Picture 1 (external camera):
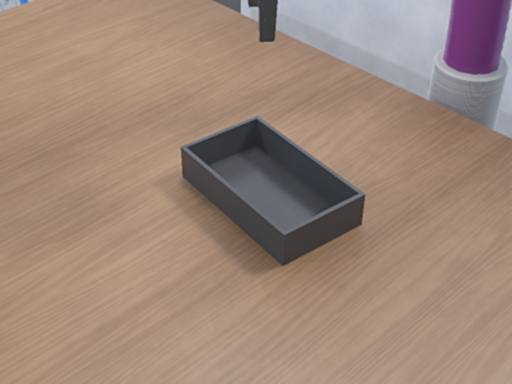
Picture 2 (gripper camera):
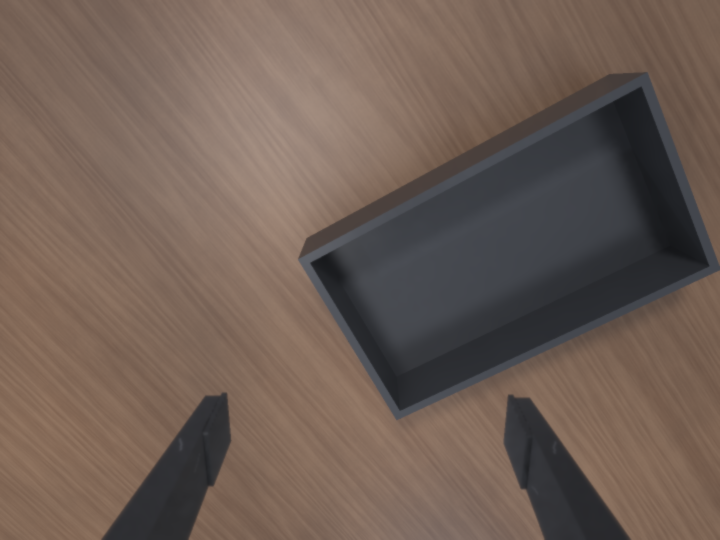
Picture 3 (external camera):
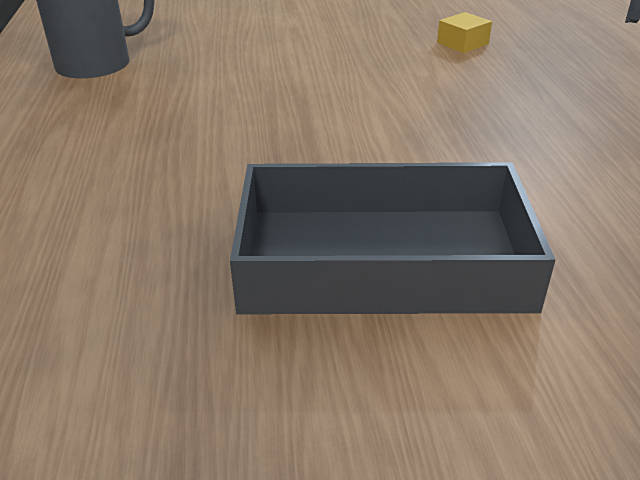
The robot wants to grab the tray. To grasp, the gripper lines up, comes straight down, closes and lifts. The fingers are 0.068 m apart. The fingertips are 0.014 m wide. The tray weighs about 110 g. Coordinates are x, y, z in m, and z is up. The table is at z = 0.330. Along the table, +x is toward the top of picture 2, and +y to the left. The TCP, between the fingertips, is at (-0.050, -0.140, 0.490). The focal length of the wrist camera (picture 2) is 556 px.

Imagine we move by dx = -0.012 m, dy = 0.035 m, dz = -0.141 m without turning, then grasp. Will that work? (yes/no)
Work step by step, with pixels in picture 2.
Open fingertips: (229, 275) and (366, 276)
Their height above the table: 0.019 m
Way in: clear.
The fingers overlap it by 0.019 m from their tips.
Width at the pads: 0.011 m
Once gripped, the pads press on it head-on.
Weight: about 110 g
Center of mass: (496, 249), 0.086 m horizontally from the middle of where it's gripped
The pads can hold that.
Answer: yes

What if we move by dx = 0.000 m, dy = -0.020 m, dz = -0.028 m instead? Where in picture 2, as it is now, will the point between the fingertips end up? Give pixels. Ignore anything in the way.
(435, 364)

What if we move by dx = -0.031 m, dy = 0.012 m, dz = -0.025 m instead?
(326, 458)

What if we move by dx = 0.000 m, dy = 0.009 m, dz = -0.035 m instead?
(337, 352)

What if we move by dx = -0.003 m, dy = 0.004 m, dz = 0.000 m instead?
(352, 426)

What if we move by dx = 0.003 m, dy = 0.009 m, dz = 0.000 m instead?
(329, 405)

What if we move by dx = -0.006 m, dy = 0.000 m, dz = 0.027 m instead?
(366, 520)

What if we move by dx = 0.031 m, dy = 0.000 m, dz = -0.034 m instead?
(367, 258)
